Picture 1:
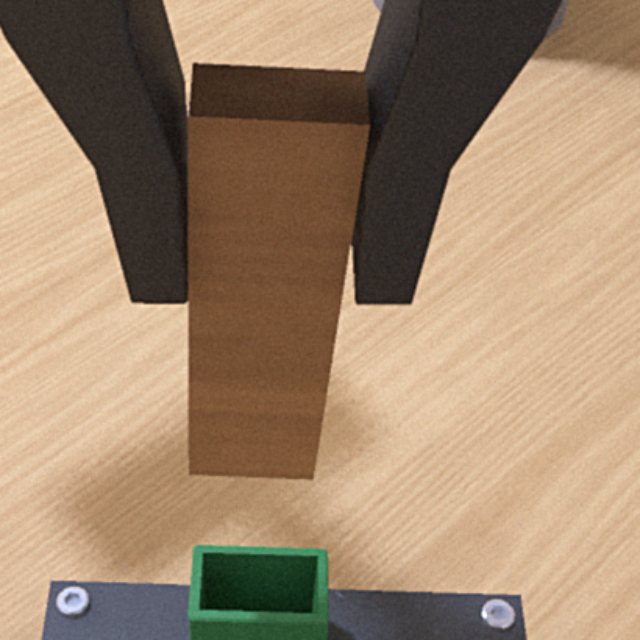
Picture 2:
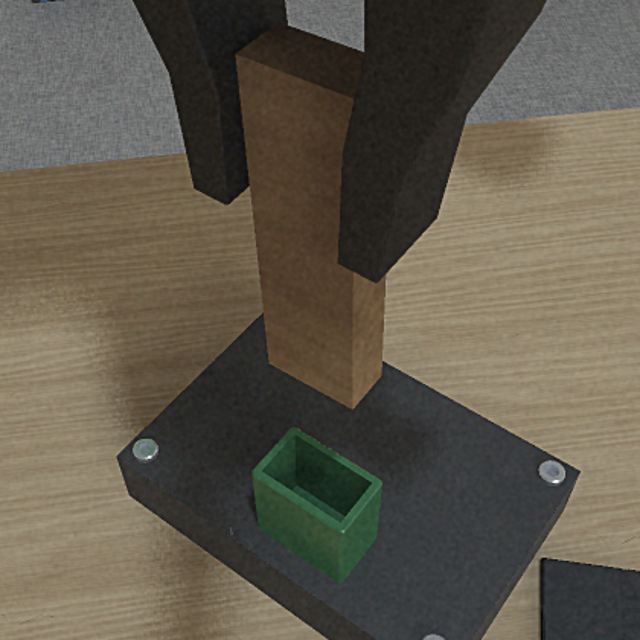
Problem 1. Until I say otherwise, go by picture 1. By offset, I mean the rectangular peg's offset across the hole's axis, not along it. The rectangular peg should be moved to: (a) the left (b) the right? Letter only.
b
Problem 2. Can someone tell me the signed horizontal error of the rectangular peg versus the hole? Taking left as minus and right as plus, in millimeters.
-1.9 mm
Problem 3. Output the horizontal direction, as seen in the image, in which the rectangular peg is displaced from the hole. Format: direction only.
left
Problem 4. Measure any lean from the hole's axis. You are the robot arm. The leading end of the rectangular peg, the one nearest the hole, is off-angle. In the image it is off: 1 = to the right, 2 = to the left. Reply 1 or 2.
2
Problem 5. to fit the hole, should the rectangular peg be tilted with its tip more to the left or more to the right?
right
